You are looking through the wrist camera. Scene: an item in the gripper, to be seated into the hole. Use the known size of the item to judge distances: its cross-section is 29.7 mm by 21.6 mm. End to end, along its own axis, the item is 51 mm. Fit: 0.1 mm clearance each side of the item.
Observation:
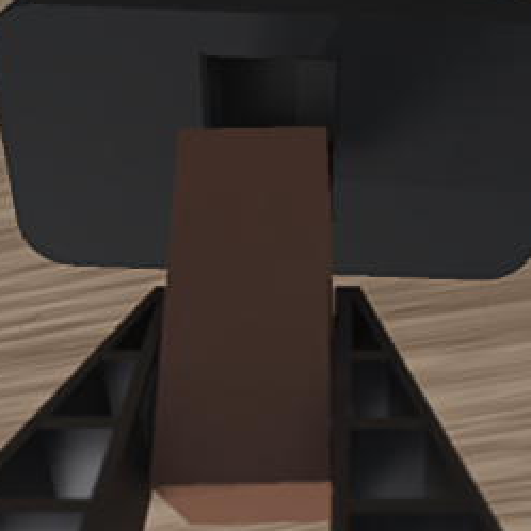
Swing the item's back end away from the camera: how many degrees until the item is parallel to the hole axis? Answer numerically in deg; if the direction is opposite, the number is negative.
-31

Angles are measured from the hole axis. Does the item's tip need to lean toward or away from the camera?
It needs to lean away from the camera.

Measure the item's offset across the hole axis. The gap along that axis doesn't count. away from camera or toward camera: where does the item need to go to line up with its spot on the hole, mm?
away from camera, 1 mm

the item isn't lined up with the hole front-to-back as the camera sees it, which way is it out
forward, toward the camera

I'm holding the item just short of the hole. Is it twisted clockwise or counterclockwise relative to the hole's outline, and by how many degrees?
Counterclockwise, 3 degrees.

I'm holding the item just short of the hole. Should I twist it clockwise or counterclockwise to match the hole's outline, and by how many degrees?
Clockwise, 3 degrees.
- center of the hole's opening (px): (271, 140)
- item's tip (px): (262, 178)
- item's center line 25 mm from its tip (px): (257, 325)
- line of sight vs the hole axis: 27°
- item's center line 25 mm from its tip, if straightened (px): (244, 266)
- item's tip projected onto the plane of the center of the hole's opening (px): (270, 135)
